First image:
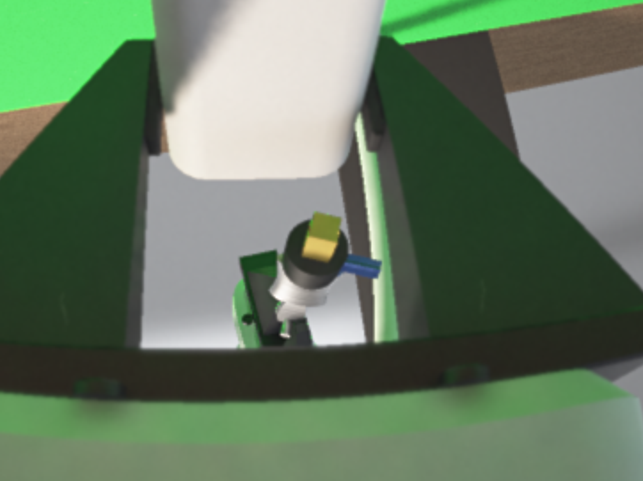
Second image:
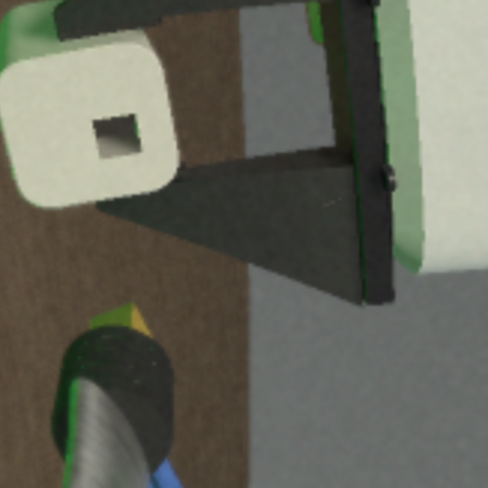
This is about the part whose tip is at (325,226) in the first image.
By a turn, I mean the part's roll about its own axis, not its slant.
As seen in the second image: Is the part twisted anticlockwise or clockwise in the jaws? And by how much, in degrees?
28 degrees anticlockwise

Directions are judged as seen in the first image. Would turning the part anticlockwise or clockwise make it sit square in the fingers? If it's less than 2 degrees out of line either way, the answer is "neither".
anticlockwise

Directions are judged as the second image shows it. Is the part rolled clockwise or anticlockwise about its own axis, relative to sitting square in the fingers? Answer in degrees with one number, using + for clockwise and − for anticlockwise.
-28
